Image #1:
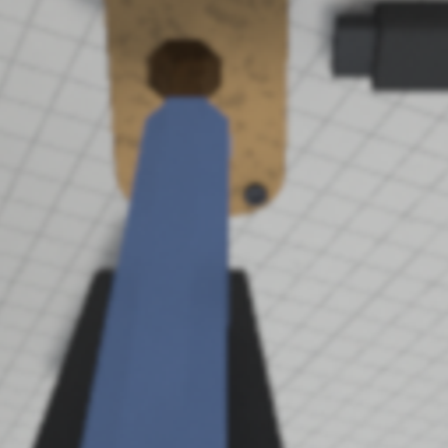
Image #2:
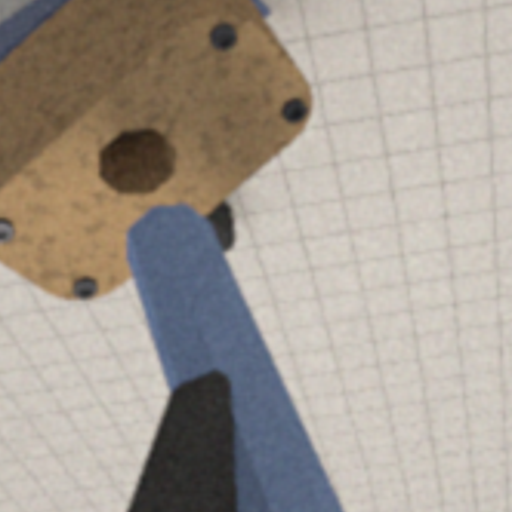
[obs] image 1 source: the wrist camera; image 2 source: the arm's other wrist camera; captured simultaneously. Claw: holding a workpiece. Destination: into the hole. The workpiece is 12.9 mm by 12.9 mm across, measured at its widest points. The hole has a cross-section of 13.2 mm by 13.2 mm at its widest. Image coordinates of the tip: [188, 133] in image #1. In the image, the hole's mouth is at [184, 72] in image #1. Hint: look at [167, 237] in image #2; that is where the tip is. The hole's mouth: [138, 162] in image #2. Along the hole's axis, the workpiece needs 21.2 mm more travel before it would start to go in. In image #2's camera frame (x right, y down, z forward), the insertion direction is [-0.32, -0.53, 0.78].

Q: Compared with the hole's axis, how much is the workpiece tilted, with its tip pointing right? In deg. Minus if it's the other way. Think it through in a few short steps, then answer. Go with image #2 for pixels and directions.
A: Tip at [167, 237]
50 mm back along its center line: [261, 479]
If it were straight, that would be at [248, 487]
The difference has a component of 15.0 px right
At about 8.87 px/mm, that's 15.0 / 8.87 = 1.7 mm
Its back end leans asin(1.7 / 50) = 2° that way, so its tip points left
Answer: -2
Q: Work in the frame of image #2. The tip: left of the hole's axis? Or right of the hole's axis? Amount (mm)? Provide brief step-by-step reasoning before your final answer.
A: Tip at [167, 237], hole at [138, 162]
Gap along the axis ≈ 21.2 mm
Pushed straight in, it lands at [144, 168]
Its miss has a component of 4.9 px right
Scale that way ≈ 5.84 px/mm
Offset = 4.9 / 5.84 = 0.8 mm
Answer: 0.8 mm right
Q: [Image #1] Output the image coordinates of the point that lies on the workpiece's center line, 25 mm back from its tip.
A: [179, 223]
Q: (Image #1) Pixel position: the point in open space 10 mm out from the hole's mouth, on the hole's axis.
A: [181, 99]
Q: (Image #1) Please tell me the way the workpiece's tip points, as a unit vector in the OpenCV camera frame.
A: [-0.02, -0.39, 0.92]
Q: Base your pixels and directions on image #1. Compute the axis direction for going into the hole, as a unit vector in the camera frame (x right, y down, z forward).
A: [-0.02, -0.43, 0.90]
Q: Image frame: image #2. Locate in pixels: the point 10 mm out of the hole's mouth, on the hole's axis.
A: [147, 193]
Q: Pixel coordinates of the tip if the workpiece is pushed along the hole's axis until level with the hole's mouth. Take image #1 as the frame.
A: [194, 72]
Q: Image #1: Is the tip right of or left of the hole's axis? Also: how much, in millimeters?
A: 1.7 mm right
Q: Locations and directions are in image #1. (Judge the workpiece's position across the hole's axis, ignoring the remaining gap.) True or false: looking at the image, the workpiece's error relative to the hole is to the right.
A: True
